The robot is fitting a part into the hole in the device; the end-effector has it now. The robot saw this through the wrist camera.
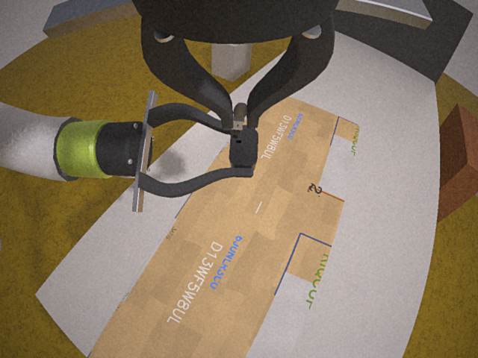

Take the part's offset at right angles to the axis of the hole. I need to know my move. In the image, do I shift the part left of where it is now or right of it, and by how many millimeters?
Right of it, 2.7 mm
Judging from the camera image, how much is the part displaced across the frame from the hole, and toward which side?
2.7 mm toward the left
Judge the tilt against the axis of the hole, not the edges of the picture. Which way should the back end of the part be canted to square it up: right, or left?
It should be canted left.
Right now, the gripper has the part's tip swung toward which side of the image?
Left
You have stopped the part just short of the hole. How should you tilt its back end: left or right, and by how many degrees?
Left, 5°
